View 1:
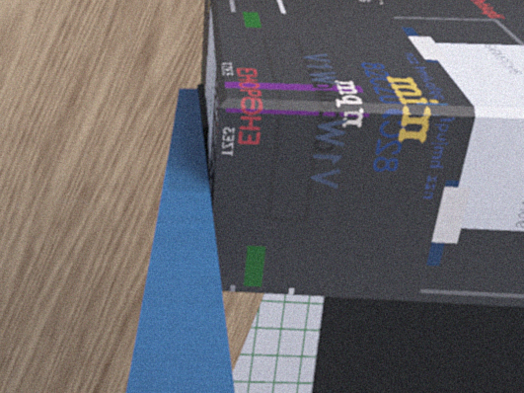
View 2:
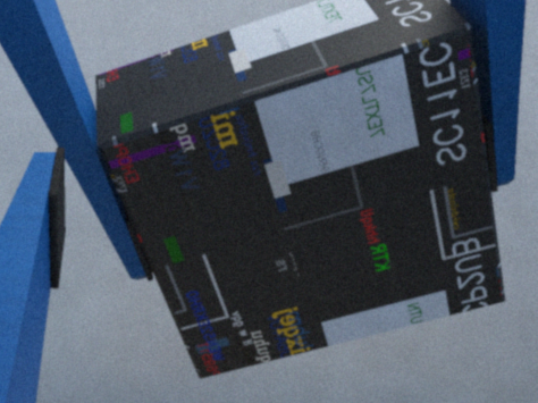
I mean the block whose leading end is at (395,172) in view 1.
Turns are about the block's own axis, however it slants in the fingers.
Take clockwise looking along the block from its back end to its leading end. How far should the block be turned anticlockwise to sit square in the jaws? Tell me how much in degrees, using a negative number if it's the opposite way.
2
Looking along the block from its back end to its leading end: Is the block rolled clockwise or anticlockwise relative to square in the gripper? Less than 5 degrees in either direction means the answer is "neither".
neither
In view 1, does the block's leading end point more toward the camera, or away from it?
Away
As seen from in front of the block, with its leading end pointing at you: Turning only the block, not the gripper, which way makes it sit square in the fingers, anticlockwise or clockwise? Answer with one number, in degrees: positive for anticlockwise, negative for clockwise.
-2
